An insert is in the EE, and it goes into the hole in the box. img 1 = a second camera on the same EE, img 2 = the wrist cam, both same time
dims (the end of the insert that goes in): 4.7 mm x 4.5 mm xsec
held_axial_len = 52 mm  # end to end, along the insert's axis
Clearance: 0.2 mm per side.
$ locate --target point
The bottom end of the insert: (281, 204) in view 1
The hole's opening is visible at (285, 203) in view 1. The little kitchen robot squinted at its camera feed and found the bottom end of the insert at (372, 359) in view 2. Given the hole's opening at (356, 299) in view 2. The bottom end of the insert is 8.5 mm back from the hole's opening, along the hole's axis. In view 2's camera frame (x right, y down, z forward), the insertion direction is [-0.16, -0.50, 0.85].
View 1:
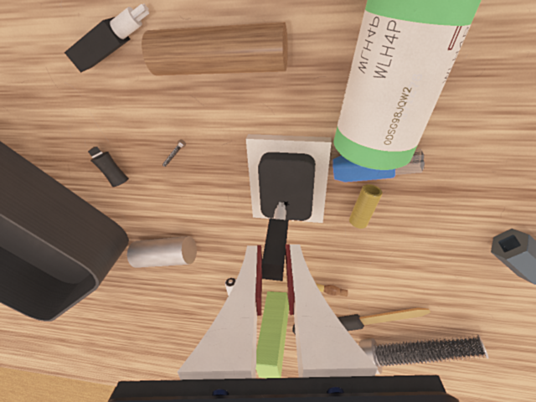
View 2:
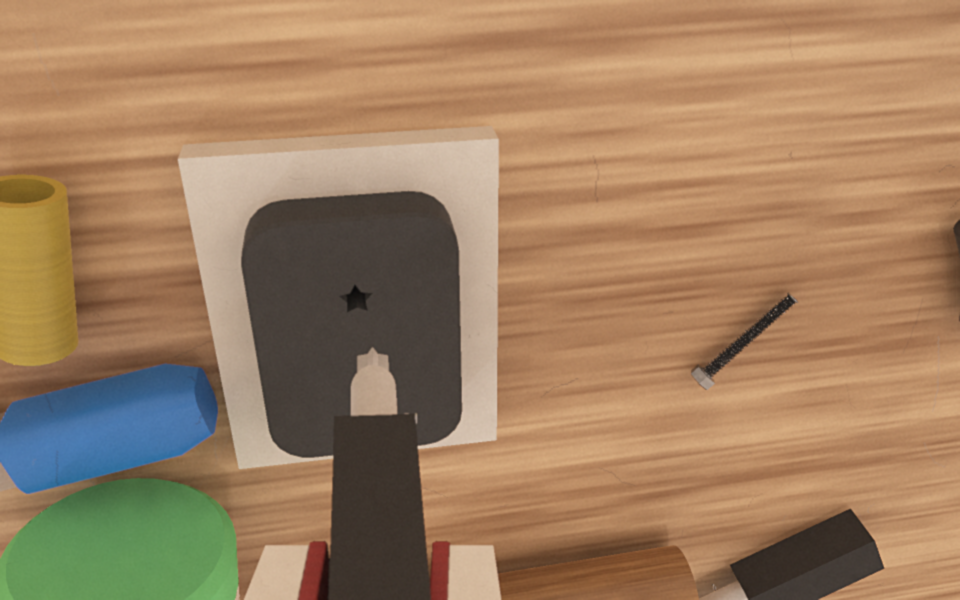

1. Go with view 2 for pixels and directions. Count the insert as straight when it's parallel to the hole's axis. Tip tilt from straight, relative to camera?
2° toward the camera.
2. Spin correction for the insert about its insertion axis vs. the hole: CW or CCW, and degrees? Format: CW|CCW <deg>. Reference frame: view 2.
CCW 4
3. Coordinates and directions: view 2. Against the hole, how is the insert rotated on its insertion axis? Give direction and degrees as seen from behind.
Clockwise 4°
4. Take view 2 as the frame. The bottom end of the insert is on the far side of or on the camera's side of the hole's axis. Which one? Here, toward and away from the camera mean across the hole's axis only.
Far side
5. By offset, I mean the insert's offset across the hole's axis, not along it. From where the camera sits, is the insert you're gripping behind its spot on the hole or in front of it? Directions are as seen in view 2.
Behind
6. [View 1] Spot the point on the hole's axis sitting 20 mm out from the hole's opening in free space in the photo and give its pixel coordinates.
(282, 225)
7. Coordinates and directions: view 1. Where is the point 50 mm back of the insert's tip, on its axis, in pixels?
(272, 268)
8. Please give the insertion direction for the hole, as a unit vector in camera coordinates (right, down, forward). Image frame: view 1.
[0.16, -0.62, 0.77]
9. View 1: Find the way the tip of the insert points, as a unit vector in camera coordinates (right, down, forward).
[0.12, -0.60, 0.79]
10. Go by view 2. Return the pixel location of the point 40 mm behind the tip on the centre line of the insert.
(378, 560)
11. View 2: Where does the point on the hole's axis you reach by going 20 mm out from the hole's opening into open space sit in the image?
(361, 370)
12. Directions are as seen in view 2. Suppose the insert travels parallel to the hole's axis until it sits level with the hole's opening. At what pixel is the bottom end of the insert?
(369, 330)
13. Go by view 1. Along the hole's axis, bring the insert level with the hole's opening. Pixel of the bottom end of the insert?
(283, 196)
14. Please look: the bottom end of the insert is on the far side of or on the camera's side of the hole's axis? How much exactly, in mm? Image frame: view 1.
Camera's side, 5.8 mm
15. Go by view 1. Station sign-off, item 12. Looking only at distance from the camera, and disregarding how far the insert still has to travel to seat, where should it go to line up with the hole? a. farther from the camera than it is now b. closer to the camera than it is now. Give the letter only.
a
